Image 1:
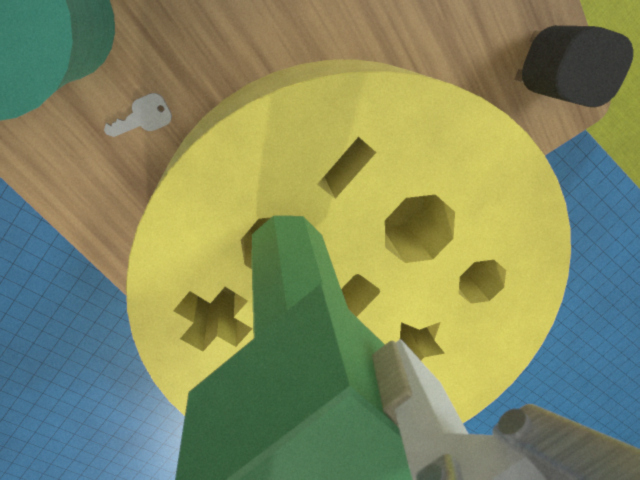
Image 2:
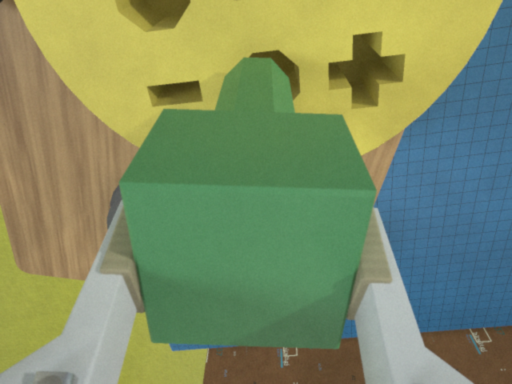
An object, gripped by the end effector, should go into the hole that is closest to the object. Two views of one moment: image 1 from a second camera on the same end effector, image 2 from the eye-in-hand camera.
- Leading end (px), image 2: (256, 90)
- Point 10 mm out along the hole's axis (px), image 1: (277, 257)
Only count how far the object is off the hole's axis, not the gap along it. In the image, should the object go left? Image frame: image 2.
No
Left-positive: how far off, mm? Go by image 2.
7 mm
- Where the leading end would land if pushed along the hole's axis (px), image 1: (285, 239)
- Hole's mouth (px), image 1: (276, 248)
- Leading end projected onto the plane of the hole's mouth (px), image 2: (256, 84)
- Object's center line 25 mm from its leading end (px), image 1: (291, 272)
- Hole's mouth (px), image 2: (268, 83)
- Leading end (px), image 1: (286, 247)
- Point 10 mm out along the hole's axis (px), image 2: (268, 89)
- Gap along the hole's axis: 0.010 m
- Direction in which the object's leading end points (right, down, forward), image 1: [-0.14, -0.42, 0.90]
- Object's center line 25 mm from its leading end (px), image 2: (255, 107)
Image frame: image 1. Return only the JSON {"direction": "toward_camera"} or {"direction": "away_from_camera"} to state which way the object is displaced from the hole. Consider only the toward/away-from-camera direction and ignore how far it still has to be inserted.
{"direction": "toward_camera"}
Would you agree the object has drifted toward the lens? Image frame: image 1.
Yes
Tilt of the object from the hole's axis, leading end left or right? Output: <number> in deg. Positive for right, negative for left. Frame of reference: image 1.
0.0
